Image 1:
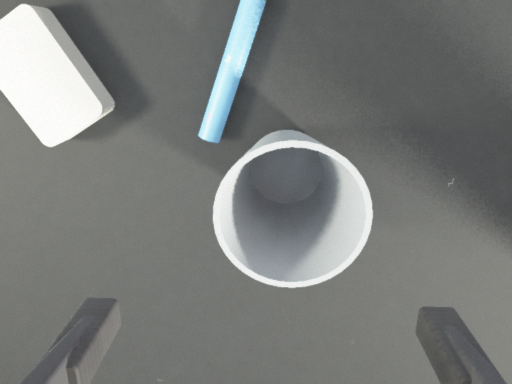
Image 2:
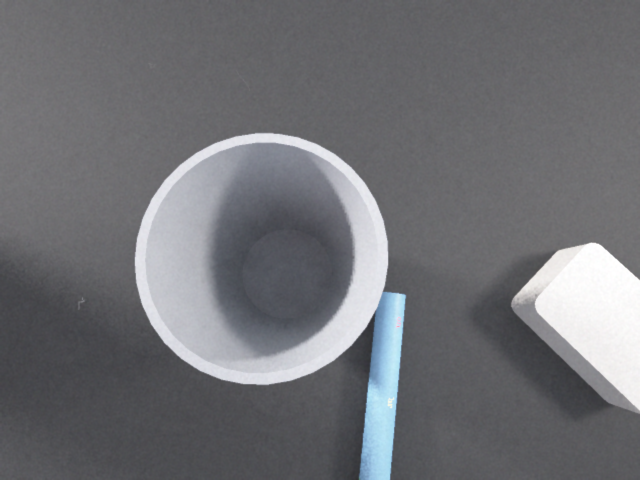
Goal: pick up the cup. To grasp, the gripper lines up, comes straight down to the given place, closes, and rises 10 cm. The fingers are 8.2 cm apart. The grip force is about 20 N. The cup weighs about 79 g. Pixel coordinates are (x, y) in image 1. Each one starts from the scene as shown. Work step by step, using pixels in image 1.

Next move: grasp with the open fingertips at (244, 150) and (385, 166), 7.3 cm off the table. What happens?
Way in: a finger hits the cup at (238, 160).
Answer: A finger hits the cup on the way in.

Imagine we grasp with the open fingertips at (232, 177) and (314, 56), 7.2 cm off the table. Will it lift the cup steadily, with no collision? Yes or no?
Way in: a finger hits the cup at (222, 187).
Answer: No
